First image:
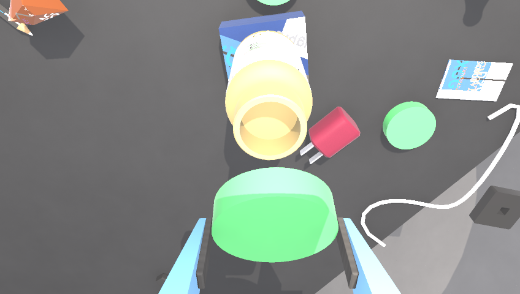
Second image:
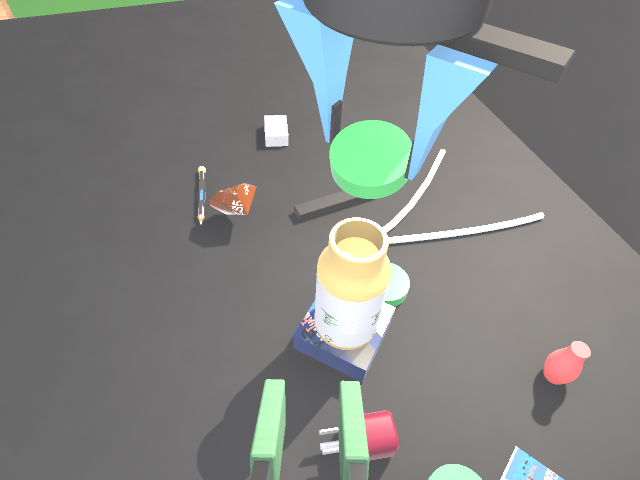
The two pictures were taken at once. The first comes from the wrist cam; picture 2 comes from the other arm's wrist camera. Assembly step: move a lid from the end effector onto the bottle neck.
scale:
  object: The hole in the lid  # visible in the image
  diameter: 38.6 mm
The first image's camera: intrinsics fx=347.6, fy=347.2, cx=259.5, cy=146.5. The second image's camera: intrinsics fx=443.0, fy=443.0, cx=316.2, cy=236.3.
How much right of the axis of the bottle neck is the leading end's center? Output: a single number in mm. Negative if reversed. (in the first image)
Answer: -0.2
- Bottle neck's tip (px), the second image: [358, 238]
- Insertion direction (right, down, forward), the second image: [-0.03, 0.65, 0.76]
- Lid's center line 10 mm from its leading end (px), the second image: [371, 153]

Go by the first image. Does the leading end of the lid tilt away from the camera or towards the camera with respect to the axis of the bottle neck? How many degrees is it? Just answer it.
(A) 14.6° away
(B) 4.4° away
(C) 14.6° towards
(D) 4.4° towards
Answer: C

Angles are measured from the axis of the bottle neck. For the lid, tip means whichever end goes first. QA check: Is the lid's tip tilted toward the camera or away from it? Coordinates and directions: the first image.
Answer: The tip is tilted 14.6° toward the camera.
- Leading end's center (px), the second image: [370, 165]
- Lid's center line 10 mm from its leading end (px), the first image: [274, 229]
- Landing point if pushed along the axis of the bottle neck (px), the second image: [359, 237]
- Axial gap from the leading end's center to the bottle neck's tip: 58.5 mm
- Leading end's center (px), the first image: [273, 205]
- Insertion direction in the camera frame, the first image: [0.00, -0.52, 0.85]
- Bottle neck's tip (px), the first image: [270, 129]
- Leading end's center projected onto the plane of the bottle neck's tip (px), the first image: [269, 127]

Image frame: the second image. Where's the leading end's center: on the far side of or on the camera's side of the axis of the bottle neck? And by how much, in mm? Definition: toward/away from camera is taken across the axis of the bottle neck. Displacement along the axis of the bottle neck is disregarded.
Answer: Far side, 1.2 mm

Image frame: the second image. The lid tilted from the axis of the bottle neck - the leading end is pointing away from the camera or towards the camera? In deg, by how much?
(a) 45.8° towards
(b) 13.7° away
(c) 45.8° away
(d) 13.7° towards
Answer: b

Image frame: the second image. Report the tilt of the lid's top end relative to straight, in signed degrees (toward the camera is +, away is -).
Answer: +13.7°
